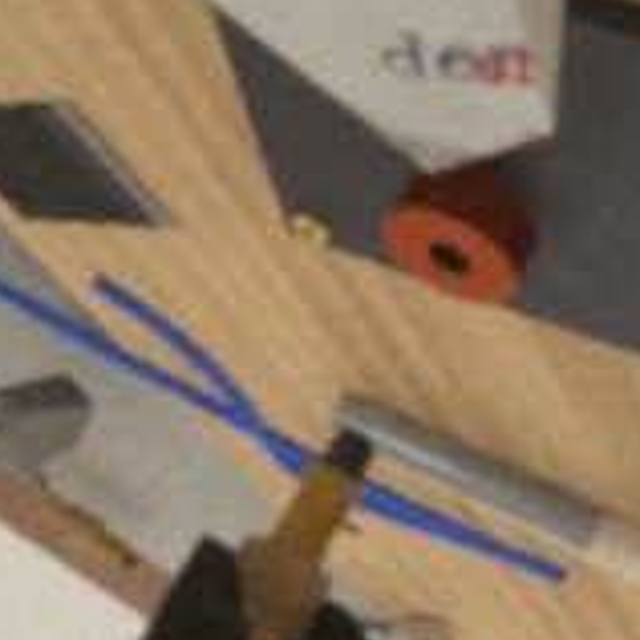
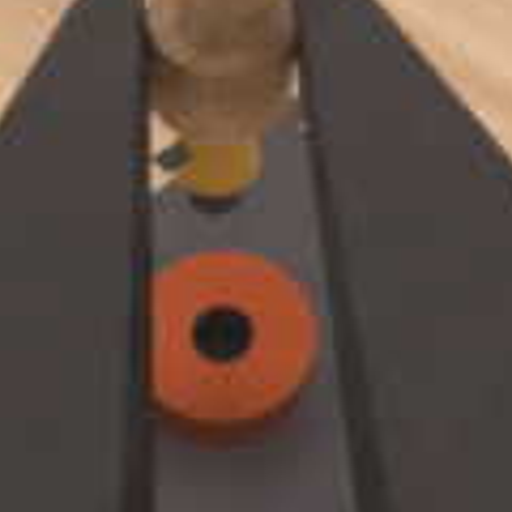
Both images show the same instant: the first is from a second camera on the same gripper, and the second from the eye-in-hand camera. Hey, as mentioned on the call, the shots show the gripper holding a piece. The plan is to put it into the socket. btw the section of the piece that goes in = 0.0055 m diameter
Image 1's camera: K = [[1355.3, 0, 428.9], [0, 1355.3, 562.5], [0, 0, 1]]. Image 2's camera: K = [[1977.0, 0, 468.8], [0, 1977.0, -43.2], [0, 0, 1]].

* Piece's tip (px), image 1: (358,438)
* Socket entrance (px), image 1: (449,258)
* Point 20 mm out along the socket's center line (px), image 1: (377,390)
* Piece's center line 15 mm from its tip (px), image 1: (297,544)
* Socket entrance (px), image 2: (222,334)
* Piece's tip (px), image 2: (213,193)
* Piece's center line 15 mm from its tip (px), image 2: (218,99)
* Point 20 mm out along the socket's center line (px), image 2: (227,242)
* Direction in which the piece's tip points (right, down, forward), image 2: [-0.13, 0.61, 0.78]
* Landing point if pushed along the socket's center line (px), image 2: (209,316)
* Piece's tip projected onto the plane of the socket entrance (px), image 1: (450,269)

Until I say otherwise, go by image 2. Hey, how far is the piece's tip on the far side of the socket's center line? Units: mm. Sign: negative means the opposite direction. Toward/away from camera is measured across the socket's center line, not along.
1.9

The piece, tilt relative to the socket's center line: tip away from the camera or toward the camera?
Toward

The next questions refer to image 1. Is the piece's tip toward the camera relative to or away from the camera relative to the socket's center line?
Away

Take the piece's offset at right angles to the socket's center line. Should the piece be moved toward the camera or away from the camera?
toward the camera
